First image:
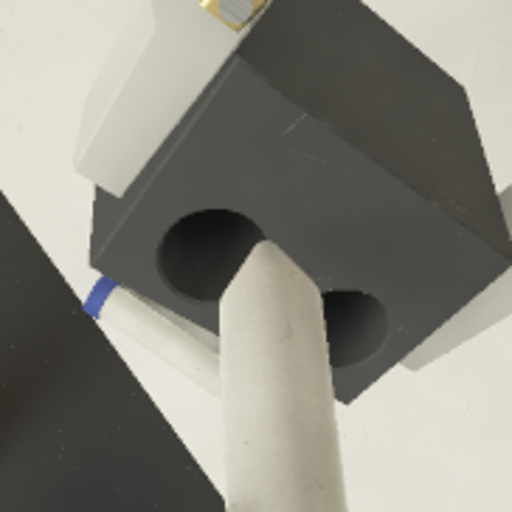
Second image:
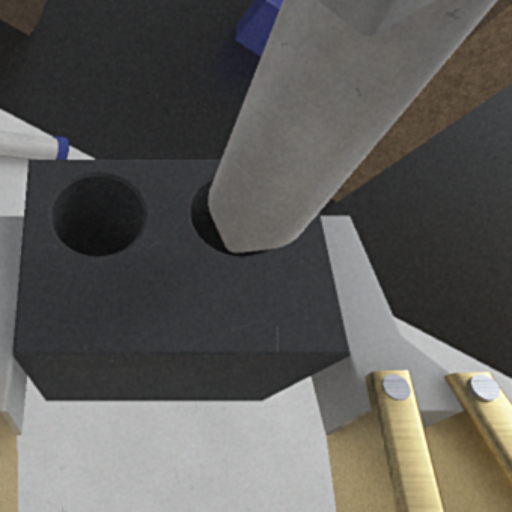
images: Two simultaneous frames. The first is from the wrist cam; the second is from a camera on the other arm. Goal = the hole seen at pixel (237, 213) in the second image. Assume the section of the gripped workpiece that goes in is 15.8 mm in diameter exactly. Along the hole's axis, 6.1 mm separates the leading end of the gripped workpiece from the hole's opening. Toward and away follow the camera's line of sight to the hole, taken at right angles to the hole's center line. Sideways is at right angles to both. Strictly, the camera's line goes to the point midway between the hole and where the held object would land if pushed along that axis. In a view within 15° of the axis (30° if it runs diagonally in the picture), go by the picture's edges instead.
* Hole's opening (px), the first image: [214, 260]
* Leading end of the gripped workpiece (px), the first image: [265, 251]
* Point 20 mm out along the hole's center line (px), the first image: [216, 341]
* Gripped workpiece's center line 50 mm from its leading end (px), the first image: [284, 489]
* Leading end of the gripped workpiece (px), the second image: [235, 243]
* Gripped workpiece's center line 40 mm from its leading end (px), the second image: [328, 85]
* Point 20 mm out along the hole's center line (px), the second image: [266, 153]
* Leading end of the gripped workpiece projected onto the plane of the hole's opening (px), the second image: [227, 256]
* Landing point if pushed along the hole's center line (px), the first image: [264, 227]
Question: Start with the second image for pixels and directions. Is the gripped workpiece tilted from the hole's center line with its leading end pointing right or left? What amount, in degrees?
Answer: Left, 1°
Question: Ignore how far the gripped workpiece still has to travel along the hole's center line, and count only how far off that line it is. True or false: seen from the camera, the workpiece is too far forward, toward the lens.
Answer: True
